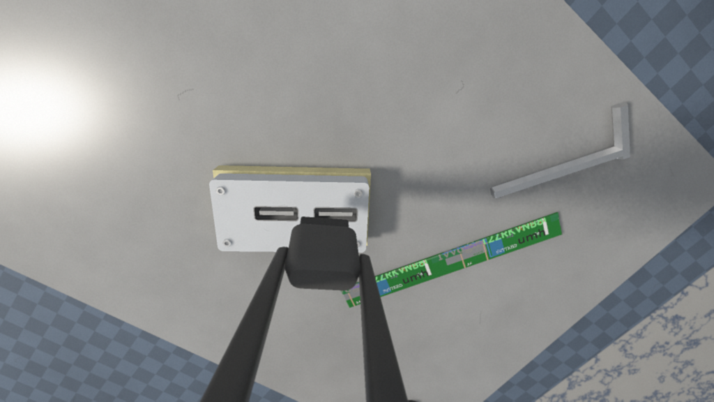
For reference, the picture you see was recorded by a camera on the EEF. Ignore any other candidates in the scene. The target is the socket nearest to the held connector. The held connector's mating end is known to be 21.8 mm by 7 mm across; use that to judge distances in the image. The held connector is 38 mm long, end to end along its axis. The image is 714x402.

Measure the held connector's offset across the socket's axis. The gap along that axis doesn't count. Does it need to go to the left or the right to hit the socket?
right

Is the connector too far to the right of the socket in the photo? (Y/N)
N

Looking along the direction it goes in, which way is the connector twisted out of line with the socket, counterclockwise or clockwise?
It's twisted 5° clockwise out of line.

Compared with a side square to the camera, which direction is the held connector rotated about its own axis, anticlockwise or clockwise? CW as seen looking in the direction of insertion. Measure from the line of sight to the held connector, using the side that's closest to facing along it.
Clockwise

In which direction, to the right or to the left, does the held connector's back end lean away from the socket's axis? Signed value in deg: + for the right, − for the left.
3

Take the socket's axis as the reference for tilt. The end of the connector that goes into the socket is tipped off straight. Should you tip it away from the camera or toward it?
away

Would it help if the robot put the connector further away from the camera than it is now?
Yes

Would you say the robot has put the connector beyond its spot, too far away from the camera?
No
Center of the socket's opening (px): x=335, y=214
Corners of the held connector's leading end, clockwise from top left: x=300, y=215, x=348, y=219, x=346, y=232, x=300, y=229
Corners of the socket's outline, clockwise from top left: x=314, y=207, x=357, y=208, x=356, y=221, x=314, y=220
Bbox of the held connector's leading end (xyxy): [300, 215, 348, 232]
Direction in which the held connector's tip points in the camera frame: [-0.07, -0.47, 0.88]
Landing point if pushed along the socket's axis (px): x=326, y=206
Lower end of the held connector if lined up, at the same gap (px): x=334, y=232
